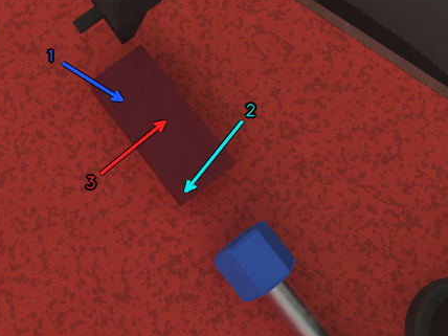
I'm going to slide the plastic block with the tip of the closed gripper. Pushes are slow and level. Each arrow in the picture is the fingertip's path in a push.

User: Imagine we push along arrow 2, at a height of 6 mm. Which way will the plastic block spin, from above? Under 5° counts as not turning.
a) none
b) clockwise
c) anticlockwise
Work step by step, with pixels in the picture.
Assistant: The push goes from (241, 121) to (186, 190).
In the picture, it goes mostly down.
The center of mass is at (160, 126).
The push's line passes right of the center of mass.
Pushing down, right of the center of mass, turns it clockwise.
Answer: b
